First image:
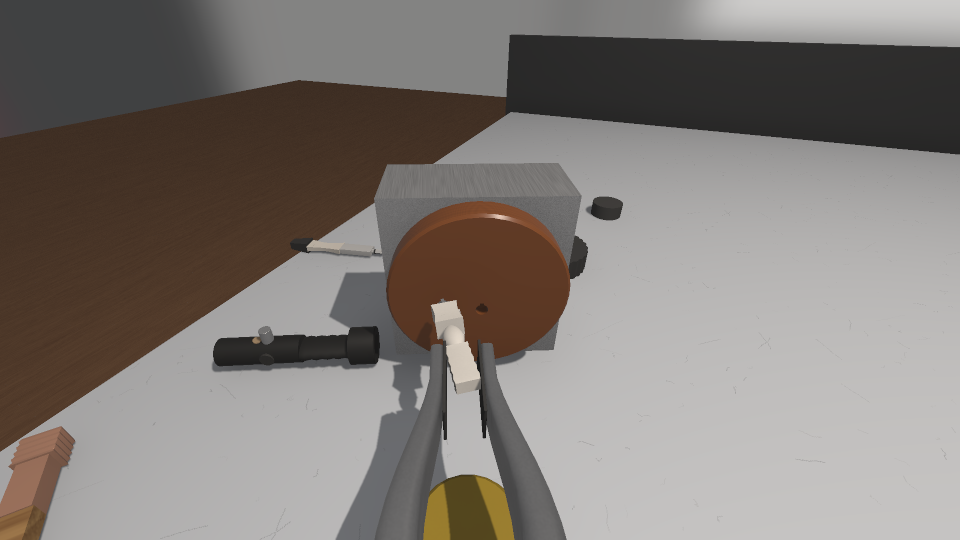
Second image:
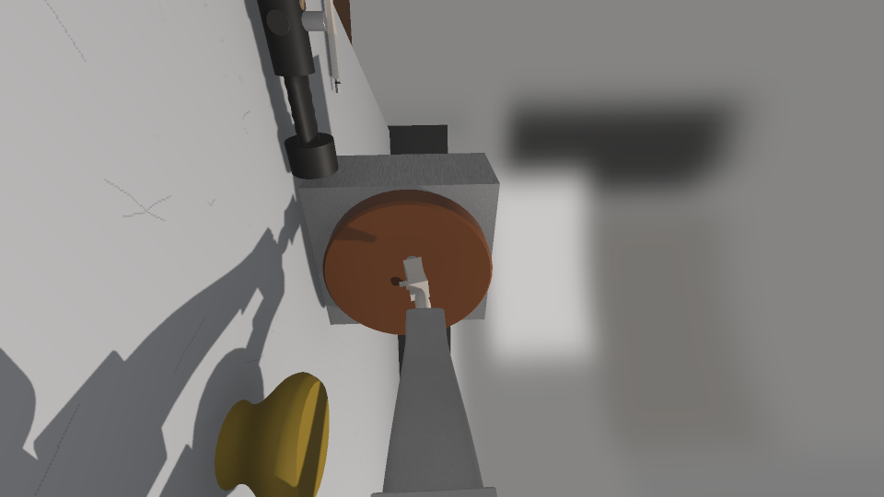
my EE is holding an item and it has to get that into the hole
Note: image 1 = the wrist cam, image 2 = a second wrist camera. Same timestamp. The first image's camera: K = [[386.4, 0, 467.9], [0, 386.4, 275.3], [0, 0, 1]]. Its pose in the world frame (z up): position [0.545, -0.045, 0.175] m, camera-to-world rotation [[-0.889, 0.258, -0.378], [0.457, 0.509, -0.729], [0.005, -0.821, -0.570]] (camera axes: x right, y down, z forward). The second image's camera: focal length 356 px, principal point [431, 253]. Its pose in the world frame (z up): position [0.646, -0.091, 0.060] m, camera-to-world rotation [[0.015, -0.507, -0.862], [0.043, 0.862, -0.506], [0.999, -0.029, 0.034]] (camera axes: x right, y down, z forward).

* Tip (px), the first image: [443, 305]
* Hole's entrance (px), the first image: [481, 309]
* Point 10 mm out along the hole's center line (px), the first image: [483, 322]
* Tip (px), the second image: [411, 259]
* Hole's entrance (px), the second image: [395, 281]
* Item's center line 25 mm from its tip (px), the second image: [421, 297]
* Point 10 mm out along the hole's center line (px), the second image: [394, 293]
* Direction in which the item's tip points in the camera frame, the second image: [-0.22, -0.69, 0.70]
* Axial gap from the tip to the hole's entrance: 7.2 mm
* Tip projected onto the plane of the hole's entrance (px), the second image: [411, 251]
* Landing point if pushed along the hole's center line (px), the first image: [443, 296]
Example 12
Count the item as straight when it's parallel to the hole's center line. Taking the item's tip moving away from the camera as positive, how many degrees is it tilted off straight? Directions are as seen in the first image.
10°
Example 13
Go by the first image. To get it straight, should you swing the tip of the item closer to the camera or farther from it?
closer
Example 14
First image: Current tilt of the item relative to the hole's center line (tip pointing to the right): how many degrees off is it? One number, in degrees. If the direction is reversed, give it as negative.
-10
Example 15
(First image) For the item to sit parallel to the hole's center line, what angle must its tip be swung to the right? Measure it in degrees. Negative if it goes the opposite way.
10
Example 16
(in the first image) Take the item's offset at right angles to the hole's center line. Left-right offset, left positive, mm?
19.3 mm
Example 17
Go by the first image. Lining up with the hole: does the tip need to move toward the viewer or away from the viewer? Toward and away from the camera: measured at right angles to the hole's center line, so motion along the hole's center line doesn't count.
Away
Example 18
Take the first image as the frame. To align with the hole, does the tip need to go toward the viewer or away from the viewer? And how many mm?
Away, 10.2 mm
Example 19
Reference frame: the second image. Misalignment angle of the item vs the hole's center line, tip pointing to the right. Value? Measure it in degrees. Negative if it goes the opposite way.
-11
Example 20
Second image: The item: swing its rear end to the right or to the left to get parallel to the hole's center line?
Left
